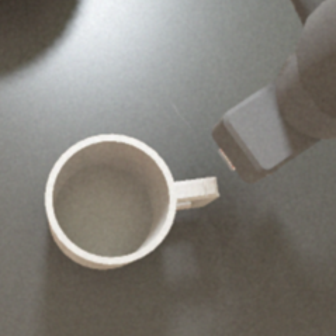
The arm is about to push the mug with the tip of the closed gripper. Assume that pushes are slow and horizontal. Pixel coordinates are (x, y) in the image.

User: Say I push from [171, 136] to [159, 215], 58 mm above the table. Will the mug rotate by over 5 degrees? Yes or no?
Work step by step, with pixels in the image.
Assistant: In the image, it goes mostly down.
The center of mass is at [115, 207]. Projected to the push's height, it's at [118, 202].
The push's line passes right of the center of mass.
Pushing down, right of the center of mass, turns it clockwise.
Answer: Yes
